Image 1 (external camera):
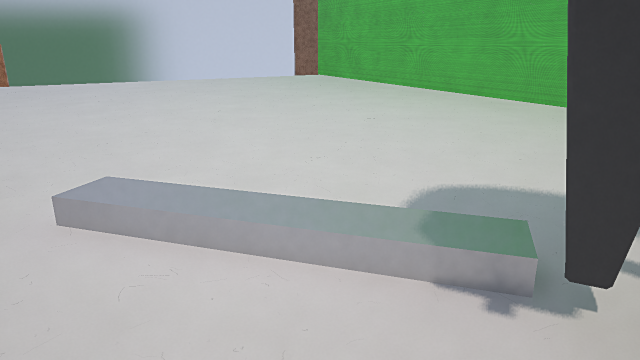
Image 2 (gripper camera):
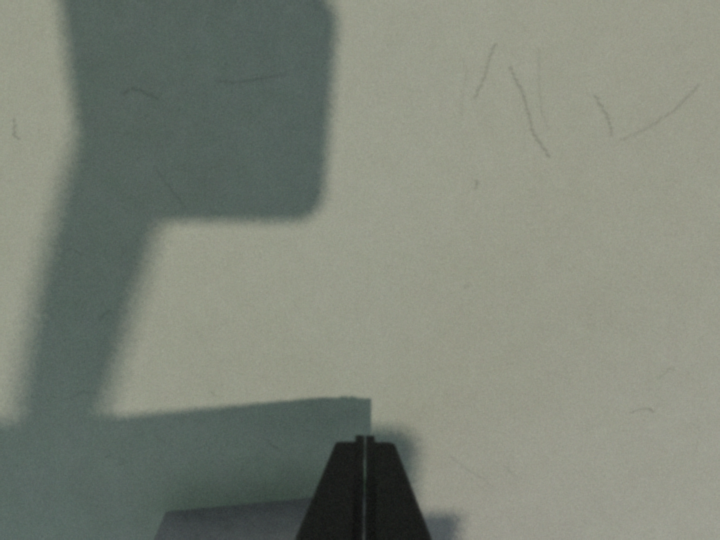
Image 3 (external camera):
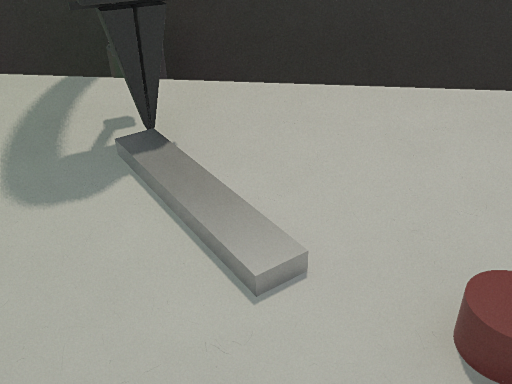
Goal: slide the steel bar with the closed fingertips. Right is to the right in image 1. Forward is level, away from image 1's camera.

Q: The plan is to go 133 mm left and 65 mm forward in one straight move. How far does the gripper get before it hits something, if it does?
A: About 10 mm
